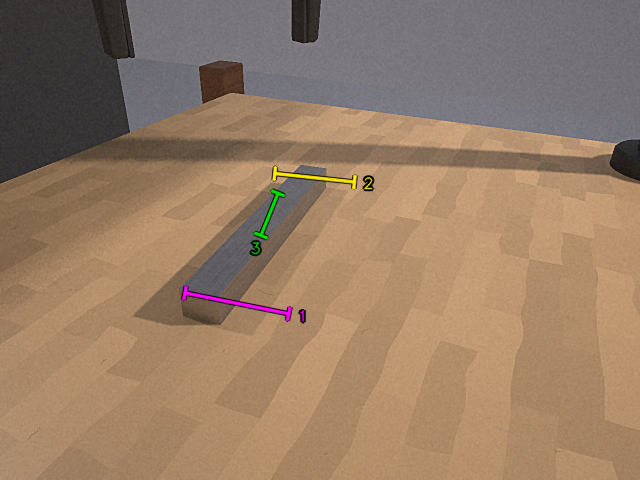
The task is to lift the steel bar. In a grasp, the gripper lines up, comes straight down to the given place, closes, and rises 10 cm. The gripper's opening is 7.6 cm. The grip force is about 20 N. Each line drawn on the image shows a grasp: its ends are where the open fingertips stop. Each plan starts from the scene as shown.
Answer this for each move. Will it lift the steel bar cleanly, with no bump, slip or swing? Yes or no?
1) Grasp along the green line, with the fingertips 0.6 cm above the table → No
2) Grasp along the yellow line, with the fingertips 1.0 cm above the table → No
